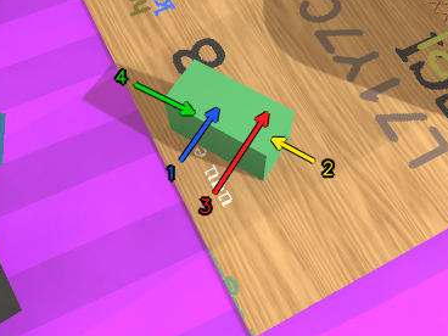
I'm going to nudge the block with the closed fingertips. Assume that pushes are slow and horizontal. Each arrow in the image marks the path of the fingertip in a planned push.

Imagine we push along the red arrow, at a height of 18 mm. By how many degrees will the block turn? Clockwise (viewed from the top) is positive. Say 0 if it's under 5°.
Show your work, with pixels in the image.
The push goes from (214, 192) to (266, 114).
In the image, it goes mostly up.
The center of mass is at (229, 121).
The push's line passes right of the center of mass.
Pushing up, right of the center of mass, turns it counterclockwise.
Answer: -46
